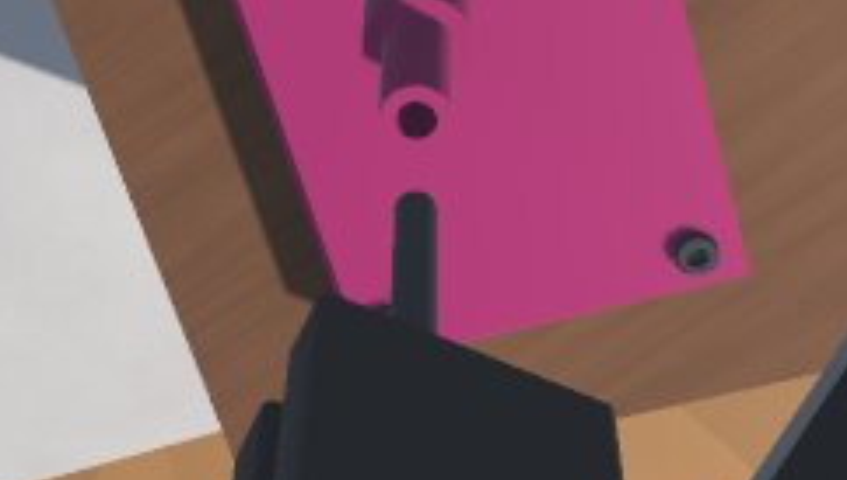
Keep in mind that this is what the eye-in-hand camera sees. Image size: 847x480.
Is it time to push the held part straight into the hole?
Not yet. Swing the held part's rear end 2.7° farther from the camera, pivoting on its leading end. Then push it straight in.
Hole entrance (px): (416,120)
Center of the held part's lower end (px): (415,208)
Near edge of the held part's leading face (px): (416,188)
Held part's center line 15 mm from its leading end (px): (413,293)
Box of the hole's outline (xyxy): [395, 101, 437, 139]
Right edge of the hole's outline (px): (437,121)
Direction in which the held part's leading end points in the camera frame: [0.04, -0.43, 0.90]
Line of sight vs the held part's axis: 25.9°
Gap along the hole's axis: 15.5 mm
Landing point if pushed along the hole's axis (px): (417,125)
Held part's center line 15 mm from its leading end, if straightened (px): (413,301)
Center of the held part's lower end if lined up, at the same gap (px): (414,203)
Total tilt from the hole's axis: 2.7°
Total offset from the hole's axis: 0.5 mm
